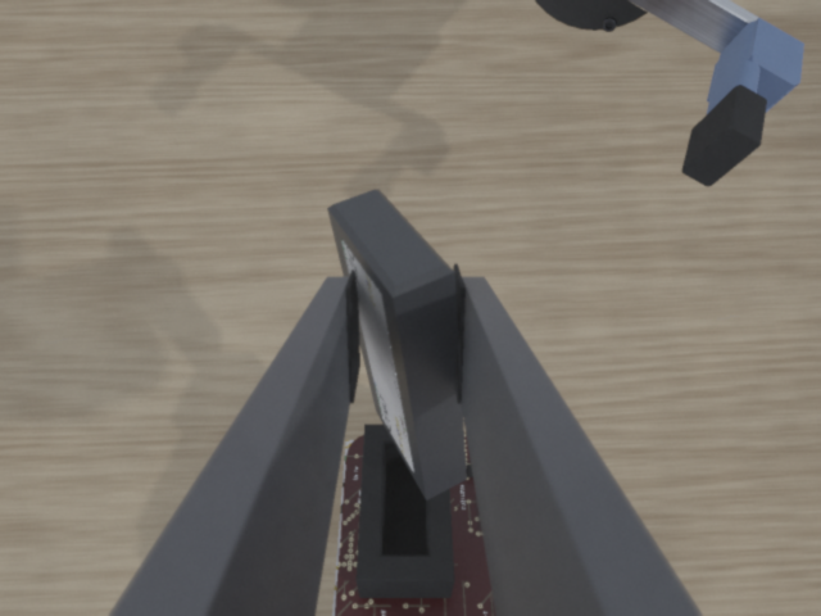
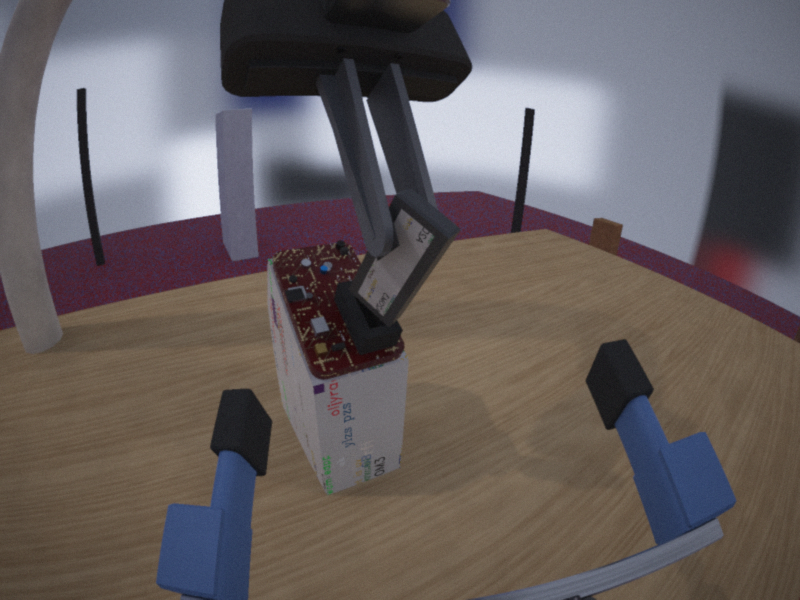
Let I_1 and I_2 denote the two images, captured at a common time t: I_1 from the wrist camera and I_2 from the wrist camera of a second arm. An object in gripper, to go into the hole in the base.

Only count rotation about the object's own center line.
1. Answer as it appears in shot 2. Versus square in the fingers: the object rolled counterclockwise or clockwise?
counterclockwise
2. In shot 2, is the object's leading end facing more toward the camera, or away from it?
away
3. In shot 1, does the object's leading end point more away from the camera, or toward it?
away
